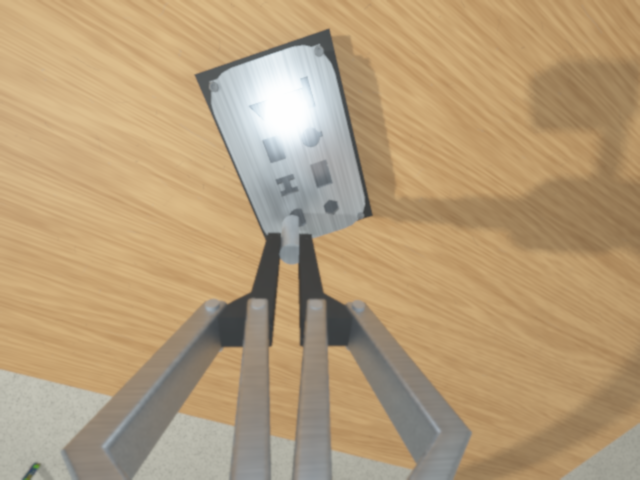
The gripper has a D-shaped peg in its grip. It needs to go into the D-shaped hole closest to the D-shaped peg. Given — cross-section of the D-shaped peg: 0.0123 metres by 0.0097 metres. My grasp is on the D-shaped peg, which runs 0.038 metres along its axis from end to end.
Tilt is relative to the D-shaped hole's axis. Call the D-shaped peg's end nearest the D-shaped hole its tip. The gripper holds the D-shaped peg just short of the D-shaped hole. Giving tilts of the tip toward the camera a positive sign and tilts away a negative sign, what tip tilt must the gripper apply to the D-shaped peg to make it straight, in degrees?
-3°
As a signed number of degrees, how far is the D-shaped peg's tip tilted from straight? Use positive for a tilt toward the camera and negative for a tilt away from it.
+3°
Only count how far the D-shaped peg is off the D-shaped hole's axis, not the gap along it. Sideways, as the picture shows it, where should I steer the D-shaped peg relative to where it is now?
Further right
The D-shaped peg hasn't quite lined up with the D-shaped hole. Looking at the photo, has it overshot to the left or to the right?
It has overshot to the left.
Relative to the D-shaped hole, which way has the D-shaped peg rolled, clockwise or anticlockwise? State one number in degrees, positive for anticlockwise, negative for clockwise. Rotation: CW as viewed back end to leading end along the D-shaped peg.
-21
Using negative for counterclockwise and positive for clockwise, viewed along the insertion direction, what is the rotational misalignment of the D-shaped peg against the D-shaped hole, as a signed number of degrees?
+21°
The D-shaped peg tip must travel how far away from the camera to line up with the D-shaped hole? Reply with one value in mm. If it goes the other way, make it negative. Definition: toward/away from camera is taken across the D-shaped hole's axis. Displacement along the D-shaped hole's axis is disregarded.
-3
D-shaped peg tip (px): (292, 224)
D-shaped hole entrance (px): (298, 217)
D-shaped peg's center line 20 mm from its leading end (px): (292, 238)
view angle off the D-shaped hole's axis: 20°
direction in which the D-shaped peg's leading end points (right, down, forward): [-0.08, -0.45, 0.89]
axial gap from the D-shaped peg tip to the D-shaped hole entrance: 4 mm
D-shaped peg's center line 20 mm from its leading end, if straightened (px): (292, 236)
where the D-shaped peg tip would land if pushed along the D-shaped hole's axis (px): (292, 221)
